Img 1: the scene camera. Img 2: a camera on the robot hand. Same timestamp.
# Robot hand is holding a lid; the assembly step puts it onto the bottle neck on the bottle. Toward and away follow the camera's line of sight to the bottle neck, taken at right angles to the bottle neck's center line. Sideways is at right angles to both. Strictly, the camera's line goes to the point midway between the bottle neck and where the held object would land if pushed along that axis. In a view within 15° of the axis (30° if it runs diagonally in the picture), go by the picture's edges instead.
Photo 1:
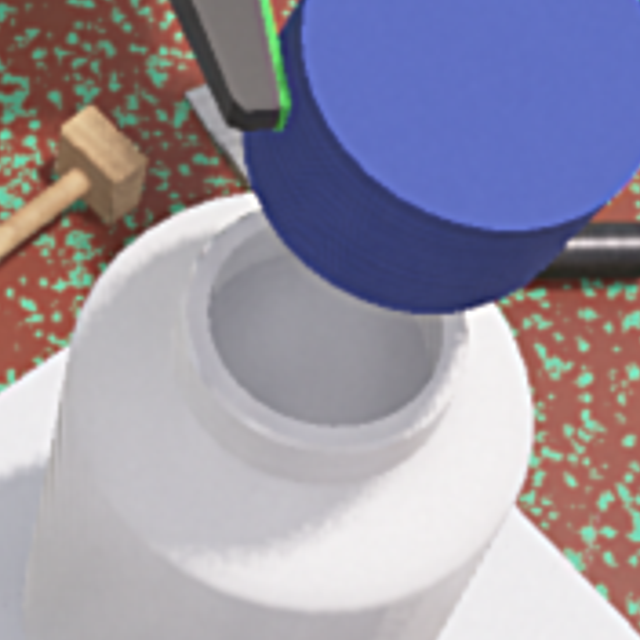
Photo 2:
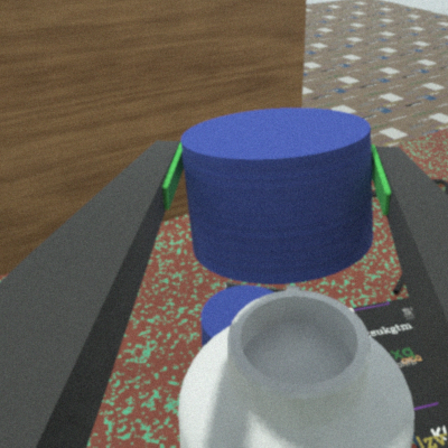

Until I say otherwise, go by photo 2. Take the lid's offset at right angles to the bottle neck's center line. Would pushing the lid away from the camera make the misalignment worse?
No
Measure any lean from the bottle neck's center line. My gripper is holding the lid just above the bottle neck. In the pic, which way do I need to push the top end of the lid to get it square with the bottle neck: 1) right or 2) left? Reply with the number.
1
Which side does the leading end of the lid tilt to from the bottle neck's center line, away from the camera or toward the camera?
Toward
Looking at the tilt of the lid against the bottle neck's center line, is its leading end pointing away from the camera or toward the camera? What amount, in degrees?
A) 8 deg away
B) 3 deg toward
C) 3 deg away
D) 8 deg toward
D
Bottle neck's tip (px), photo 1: (325, 320)
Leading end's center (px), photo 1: (409, 152)
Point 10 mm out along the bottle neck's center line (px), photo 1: (339, 282)
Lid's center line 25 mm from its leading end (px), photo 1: (480, 61)
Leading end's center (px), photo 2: (282, 237)
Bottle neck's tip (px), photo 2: (298, 336)
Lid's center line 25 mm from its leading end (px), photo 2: (275, 135)
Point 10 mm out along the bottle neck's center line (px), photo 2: (300, 306)
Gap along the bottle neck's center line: 0.034 m
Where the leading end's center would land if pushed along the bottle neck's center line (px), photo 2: (279, 347)
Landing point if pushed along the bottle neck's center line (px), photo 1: (358, 289)
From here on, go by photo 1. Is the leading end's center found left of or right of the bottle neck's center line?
Right
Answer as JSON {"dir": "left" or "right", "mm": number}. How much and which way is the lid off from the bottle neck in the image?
{"dir": "right", "mm": 3}
